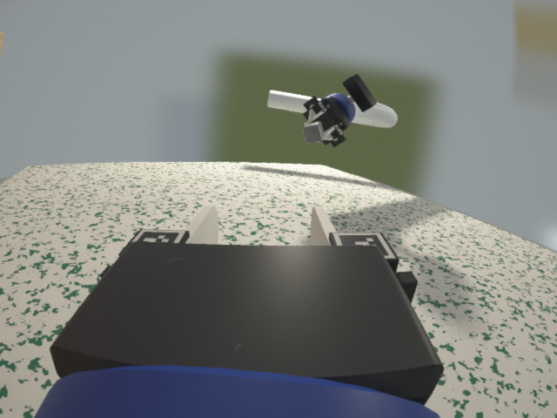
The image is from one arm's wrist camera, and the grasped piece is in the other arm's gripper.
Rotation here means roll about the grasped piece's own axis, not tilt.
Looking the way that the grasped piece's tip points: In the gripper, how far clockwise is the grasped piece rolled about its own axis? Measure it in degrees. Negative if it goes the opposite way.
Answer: -23
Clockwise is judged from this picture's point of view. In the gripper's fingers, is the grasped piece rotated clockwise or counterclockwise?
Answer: Clockwise
